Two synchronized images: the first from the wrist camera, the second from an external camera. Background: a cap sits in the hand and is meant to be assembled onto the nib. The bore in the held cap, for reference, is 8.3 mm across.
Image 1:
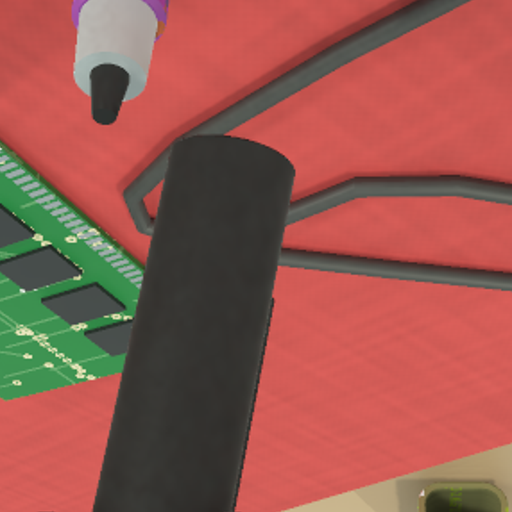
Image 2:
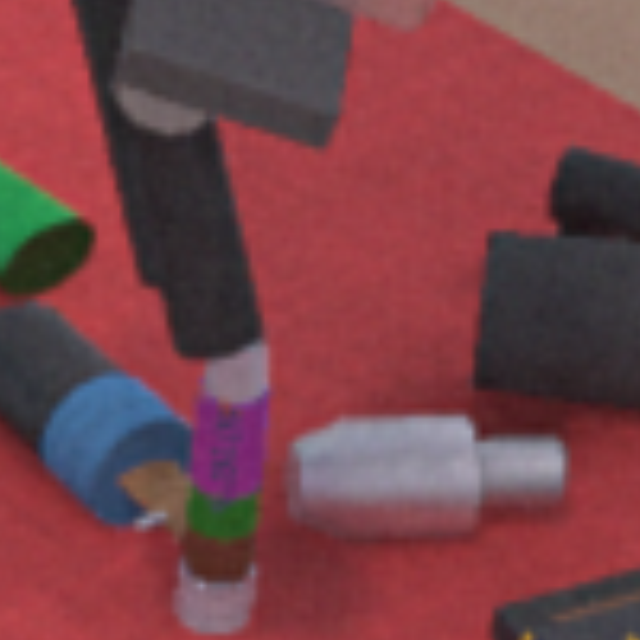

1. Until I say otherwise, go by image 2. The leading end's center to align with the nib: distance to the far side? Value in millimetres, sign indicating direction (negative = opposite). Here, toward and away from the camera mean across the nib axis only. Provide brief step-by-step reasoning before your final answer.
Image 2: leading end at (219, 340), nib at (241, 306)
Image 1: leading end at (233, 160), nib at (104, 116)
Let g be the gap along the axis, d the offset away from image 2's camera, and s the offset to the right in image 2
s ≈ -2.4 mm
In image 2 it looks -4.6 mm out along the axis: 0.84 g + 0.55 d = -4.6
In image 1 it looks 12.5 mm across the axis (right is positive): -0.99 d - 0.17 s = 12.5
Solving: g = 2.5 mm, d = -12.2 mm
So: 12.2

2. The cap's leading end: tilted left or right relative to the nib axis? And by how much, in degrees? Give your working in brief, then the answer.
Leading end at (219, 340)
20 mm back along its center line: (186, 197)
If it were straight, that would be at (231, 206)
The difference has a component of 46.4 px left
At about 8.1 px/mm, that's 46.4 / 8.1 = 5.7 mm
Its tail end leans asin(5.7 / 20) = 17° that way, so its leading end points right
So: right, 17 degrees

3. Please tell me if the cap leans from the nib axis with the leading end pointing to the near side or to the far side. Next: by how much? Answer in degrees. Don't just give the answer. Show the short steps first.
If it were straight, the cap would be seen about 57° from end-on
It's seen about 65° from end-on
Its tail end leans 65 - 57 = 8° to the far side, so its leading end points to the near side
So: near side, 8 degrees

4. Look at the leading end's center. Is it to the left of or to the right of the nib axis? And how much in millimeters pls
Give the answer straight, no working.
left, 2.4 mm
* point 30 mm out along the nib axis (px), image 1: (62, 400)
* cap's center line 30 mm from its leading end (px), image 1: (169, 473)
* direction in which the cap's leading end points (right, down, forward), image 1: [0.20, -0.95, 0.23]
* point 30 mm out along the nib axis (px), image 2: (260, 104)
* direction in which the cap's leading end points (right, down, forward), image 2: [0.22, 0.89, 0.40]
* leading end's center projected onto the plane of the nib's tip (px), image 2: (217, 357)
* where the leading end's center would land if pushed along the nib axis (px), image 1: (234, 139)
